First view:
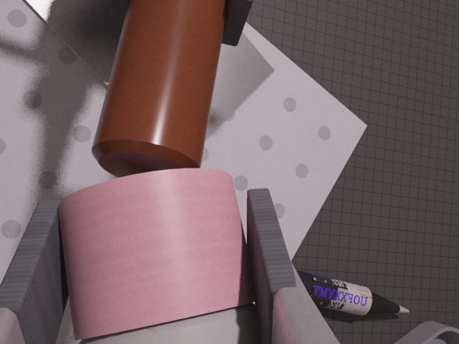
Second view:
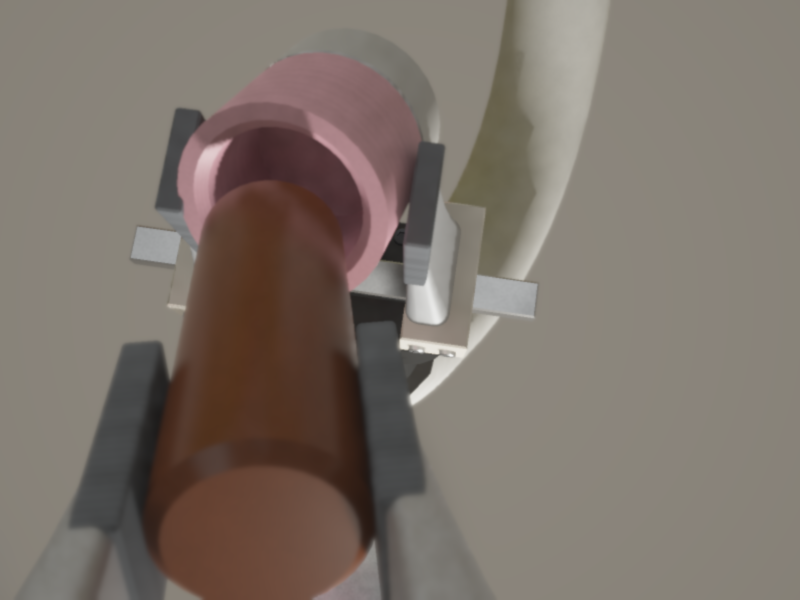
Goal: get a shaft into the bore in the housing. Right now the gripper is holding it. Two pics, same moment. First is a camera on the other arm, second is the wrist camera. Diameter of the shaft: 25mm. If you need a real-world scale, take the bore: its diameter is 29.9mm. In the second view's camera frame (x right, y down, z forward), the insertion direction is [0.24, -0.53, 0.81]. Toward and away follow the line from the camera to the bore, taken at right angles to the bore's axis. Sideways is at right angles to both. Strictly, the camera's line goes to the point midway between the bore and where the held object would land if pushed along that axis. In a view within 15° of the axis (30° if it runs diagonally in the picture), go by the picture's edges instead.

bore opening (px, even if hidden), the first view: (148,195)
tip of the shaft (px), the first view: (144,170)
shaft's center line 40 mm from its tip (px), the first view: (175,26)
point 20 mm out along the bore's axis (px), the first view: (135,116)
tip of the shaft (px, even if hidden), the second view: (272,241)
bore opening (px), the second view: (280,209)
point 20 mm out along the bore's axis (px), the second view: (237,264)
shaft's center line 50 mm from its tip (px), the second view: (266,412)
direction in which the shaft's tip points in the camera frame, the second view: [-0.11, -0.50, 0.86]
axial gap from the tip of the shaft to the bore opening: 5 mm
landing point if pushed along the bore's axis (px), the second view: (282,228)
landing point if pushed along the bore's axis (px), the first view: (148,191)

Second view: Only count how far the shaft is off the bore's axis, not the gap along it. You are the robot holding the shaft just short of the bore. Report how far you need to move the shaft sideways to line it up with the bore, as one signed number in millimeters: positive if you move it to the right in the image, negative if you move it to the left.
-2 mm

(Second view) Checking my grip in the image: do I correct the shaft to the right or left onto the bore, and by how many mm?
Left, 2 mm

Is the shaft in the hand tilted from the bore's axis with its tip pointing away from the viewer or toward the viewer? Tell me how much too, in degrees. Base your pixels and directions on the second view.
away, 15°

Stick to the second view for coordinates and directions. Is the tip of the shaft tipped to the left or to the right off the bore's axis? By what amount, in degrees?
left, 14°

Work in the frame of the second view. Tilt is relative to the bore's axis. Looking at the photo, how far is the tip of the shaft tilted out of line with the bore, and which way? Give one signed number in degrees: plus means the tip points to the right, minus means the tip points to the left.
-14°

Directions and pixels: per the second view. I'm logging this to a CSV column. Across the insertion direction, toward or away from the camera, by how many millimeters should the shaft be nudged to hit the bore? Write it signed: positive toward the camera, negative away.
3

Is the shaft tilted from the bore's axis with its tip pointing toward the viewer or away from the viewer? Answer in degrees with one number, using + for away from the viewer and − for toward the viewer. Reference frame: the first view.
-4

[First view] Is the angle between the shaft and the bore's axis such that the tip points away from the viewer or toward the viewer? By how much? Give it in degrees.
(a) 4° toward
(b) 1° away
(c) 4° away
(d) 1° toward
a
